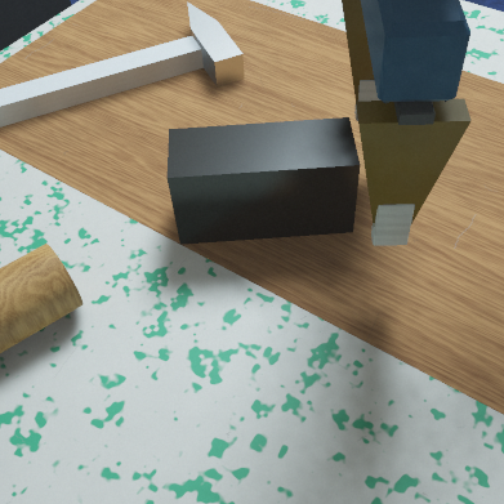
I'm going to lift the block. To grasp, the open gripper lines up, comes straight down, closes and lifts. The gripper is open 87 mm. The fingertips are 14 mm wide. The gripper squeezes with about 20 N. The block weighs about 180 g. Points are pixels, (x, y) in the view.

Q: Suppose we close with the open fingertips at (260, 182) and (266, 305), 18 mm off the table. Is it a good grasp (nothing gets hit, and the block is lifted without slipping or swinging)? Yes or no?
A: No
